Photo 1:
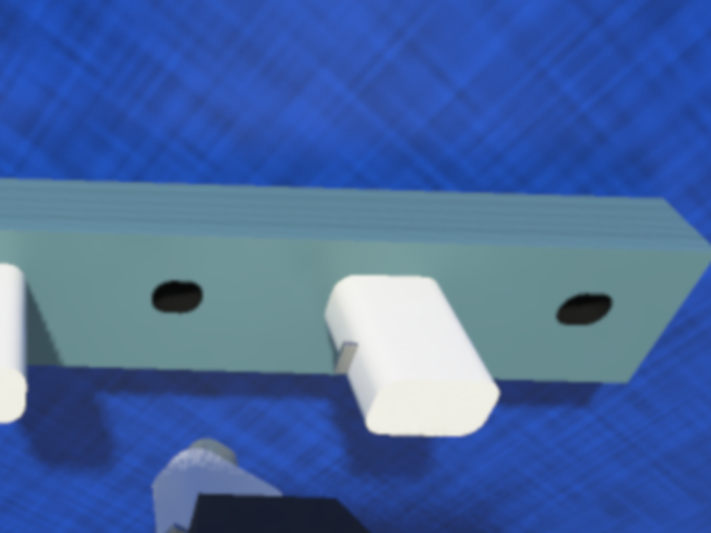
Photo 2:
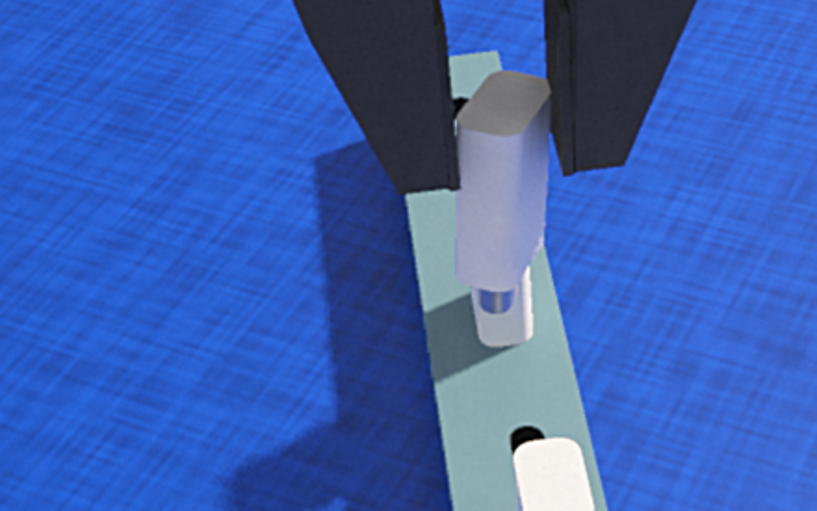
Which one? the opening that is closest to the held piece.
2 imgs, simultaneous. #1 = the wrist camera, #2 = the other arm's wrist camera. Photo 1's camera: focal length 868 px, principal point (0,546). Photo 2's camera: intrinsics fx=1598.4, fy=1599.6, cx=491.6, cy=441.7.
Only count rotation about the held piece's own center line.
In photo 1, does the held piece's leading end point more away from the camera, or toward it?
away
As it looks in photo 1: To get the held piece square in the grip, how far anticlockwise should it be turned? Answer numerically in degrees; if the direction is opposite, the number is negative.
29
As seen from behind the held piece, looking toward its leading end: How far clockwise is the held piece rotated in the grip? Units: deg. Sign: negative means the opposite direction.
29
